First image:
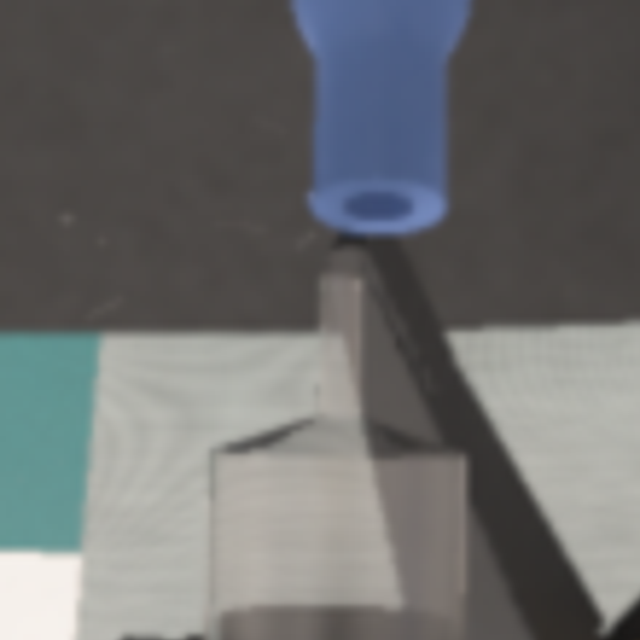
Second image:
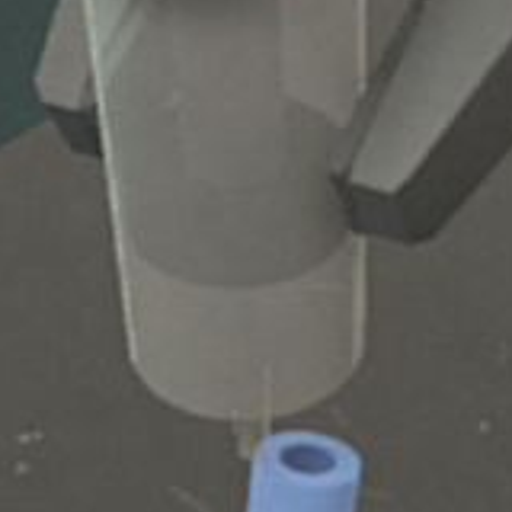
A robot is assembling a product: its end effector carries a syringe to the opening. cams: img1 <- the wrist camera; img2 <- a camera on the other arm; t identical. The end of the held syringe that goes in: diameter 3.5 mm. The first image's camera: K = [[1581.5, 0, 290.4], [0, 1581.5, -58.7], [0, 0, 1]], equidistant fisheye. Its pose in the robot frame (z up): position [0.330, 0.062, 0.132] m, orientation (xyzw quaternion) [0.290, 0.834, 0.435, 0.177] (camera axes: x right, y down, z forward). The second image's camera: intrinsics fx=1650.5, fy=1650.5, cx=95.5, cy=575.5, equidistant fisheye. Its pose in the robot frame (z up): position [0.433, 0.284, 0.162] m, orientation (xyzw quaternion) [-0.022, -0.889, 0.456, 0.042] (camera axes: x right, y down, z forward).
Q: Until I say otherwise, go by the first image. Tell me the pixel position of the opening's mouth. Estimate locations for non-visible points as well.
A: (378, 207)
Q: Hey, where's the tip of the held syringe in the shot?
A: (341, 278)
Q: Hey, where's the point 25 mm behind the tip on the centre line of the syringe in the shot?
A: (334, 587)
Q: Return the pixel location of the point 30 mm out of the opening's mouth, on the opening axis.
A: (369, 591)
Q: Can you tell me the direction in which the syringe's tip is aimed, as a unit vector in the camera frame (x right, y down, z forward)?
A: [0.02, -0.96, 0.28]
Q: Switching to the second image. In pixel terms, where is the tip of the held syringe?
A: (253, 449)
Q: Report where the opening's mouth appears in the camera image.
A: (307, 459)
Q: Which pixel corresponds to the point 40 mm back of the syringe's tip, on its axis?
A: (230, 88)
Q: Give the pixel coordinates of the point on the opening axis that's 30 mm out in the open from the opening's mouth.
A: (348, 168)
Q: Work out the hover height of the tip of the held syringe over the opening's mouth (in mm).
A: 3 mm
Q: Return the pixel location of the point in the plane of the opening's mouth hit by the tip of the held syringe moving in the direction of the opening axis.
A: (249, 478)
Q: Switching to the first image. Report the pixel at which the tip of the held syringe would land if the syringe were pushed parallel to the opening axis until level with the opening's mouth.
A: (343, 241)
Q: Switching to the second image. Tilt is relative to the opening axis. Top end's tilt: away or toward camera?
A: toward
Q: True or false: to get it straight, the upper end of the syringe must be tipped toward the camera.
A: False
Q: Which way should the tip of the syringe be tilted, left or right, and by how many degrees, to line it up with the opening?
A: Left, 7 degrees
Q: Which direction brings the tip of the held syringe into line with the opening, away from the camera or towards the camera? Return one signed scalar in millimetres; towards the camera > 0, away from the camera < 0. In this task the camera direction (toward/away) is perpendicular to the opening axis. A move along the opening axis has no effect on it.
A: -5
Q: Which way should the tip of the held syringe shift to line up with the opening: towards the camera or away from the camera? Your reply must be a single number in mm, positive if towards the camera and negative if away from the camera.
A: -5
